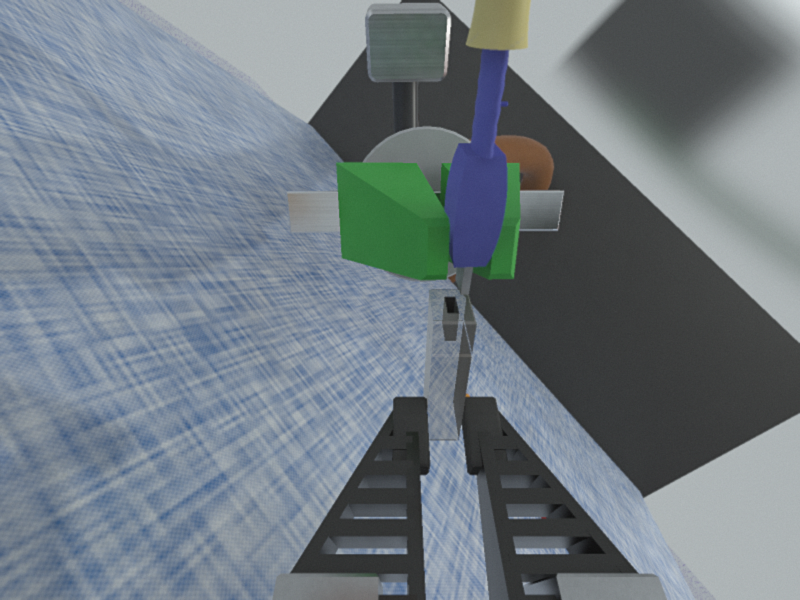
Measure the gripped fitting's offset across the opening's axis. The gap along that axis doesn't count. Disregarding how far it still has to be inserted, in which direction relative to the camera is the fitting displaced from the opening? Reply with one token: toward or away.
away

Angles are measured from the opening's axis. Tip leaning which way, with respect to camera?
Away from the camera.

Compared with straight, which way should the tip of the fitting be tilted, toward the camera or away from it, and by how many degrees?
Toward the camera, 5°

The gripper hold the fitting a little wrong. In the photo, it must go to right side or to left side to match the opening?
Left side
